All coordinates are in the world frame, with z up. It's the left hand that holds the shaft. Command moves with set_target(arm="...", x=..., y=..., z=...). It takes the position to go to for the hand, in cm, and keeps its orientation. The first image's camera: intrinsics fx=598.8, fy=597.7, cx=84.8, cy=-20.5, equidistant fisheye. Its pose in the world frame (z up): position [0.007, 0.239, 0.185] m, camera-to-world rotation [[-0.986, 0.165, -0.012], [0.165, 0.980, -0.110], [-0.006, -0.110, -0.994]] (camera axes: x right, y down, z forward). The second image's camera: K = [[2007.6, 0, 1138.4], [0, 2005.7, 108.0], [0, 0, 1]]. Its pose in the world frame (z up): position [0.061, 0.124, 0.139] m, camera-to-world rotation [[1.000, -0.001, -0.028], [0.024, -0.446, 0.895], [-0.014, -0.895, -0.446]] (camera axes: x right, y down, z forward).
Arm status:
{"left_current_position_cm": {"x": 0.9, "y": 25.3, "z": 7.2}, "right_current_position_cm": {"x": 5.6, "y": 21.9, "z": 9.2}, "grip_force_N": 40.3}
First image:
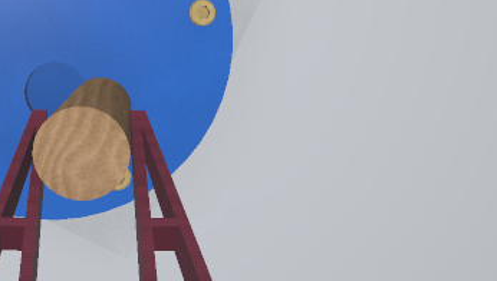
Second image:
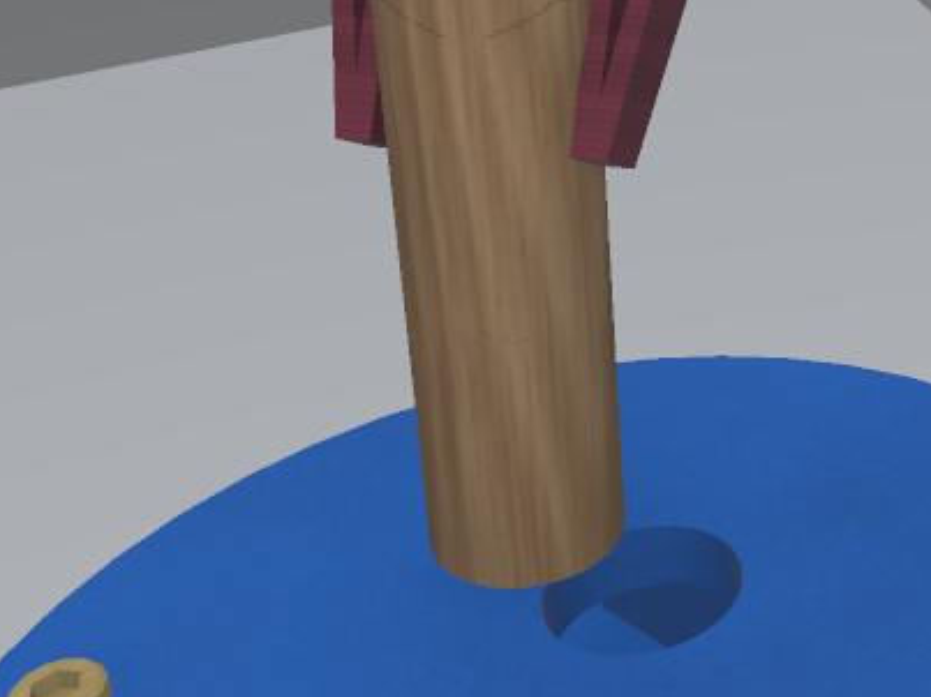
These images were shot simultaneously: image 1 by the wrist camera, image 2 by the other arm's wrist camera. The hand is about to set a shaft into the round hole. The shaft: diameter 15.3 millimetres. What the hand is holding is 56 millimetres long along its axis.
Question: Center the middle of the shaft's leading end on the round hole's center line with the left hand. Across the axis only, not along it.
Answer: set_target(arm="left", x=2.0, y=24.8, z=7.2)
